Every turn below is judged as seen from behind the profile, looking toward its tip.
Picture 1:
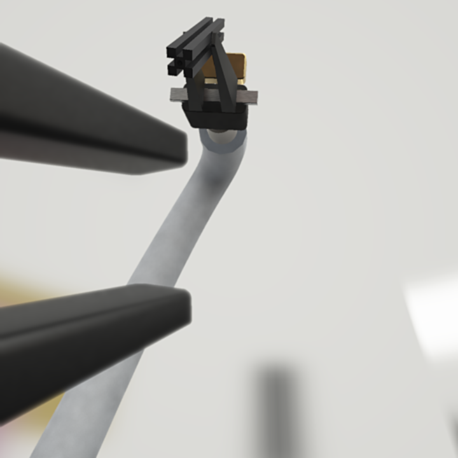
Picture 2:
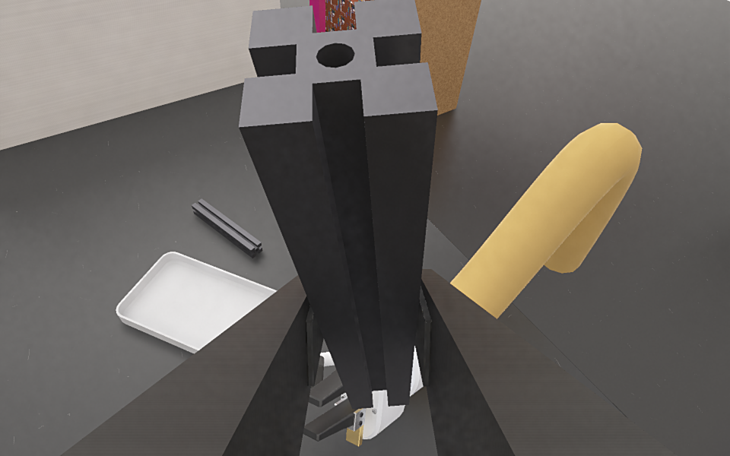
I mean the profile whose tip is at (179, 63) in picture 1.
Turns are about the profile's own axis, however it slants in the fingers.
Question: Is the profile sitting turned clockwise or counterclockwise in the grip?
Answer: counterclockwise

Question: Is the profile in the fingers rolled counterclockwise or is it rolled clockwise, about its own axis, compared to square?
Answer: counterclockwise
